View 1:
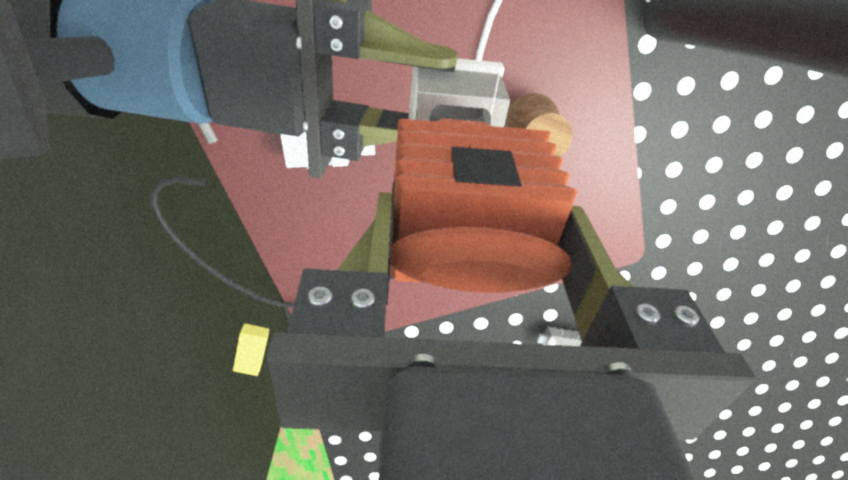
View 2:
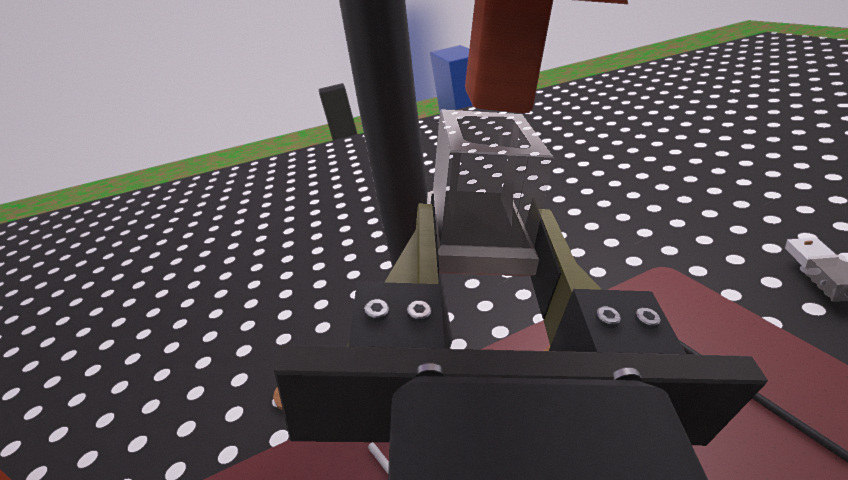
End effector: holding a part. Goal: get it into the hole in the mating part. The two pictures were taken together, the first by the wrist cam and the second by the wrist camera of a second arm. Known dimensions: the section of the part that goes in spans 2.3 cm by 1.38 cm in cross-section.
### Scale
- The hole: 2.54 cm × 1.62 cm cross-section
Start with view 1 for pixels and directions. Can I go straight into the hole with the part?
Yes. It's lined up and straight, so push it straight in.
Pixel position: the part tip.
(461,136)
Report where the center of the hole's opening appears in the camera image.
(459,126)
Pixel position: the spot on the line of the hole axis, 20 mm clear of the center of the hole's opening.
(463,154)
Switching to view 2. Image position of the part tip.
(495,99)
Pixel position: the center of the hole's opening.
(491,129)
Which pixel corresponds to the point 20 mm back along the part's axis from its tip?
(508,10)
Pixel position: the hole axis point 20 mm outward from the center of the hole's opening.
(503,46)
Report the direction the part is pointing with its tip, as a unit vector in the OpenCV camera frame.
[-0.07, 0.85, 0.52]
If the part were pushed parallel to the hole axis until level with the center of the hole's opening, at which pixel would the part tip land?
(491,129)
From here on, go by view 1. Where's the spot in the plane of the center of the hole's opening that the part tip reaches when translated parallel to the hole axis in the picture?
(459,126)
